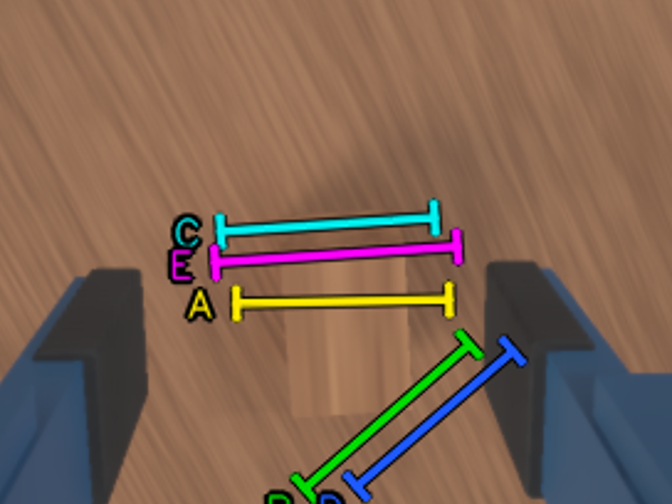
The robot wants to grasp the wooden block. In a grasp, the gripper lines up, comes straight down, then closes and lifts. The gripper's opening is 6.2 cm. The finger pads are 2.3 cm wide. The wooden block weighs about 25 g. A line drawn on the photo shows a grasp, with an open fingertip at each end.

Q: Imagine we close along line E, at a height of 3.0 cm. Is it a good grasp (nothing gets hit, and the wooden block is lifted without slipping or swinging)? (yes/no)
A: no
